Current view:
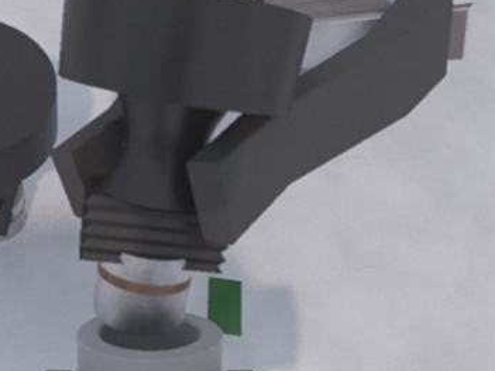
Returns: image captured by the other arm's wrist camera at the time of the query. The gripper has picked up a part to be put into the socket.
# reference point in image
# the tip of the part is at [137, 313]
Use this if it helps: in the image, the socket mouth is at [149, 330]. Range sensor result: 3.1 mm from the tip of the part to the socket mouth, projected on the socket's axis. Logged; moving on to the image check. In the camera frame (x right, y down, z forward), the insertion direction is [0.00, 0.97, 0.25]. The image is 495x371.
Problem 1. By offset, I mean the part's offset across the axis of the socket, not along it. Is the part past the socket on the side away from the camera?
Yes

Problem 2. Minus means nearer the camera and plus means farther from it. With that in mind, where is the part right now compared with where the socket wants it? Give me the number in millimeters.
+6.9 mm

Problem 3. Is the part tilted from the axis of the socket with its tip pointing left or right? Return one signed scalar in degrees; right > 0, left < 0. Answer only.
-9

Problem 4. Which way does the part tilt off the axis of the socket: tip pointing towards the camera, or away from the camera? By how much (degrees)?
10° away

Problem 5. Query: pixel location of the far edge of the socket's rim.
[149, 314]

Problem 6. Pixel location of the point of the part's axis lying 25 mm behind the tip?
[150, 236]

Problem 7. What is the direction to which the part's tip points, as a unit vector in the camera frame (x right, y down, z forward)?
[-0.15, 0.90, 0.41]

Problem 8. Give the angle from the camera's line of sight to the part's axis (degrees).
61

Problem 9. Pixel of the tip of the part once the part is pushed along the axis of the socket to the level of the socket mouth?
[137, 322]

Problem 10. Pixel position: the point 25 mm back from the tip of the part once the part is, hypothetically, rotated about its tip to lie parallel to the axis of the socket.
[137, 231]

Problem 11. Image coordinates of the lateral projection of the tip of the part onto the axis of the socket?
[149, 320]
